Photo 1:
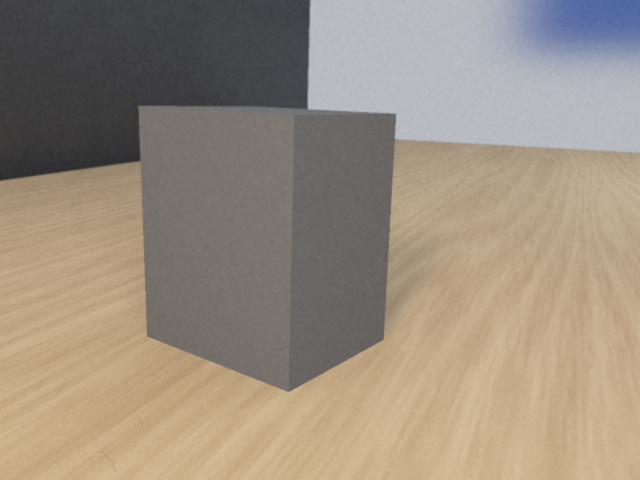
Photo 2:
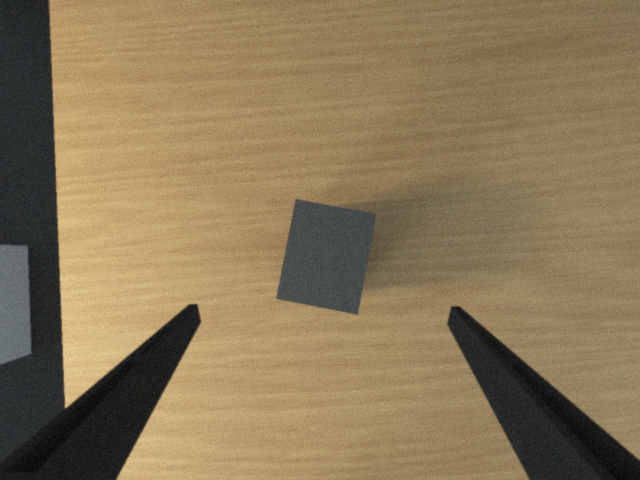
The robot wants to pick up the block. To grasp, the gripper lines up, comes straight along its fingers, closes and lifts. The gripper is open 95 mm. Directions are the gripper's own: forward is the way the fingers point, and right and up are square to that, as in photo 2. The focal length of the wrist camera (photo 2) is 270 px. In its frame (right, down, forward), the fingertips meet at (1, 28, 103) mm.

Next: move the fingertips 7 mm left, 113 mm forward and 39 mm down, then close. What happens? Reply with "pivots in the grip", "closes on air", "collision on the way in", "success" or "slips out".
success
